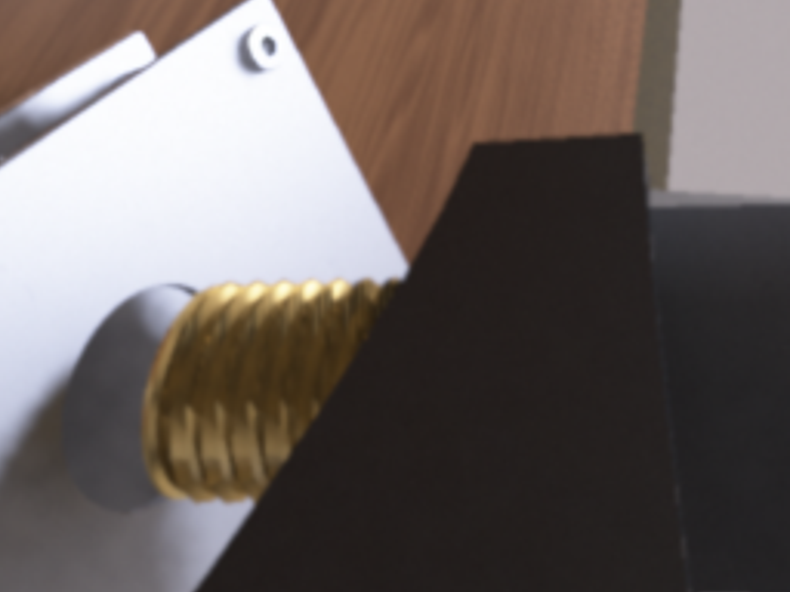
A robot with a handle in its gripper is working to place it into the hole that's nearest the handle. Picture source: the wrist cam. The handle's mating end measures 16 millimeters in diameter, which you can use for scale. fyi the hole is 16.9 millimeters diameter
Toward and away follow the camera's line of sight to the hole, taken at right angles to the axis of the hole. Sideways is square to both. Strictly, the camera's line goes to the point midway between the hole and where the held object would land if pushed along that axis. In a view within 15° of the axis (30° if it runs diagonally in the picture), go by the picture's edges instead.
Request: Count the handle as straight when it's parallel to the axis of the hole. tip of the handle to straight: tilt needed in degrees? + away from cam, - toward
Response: +18°

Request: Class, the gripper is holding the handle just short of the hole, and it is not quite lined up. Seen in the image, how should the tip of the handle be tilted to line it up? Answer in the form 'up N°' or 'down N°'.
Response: down 5°

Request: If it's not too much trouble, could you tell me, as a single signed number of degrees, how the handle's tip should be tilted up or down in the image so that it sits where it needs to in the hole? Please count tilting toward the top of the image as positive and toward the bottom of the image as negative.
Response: -5°
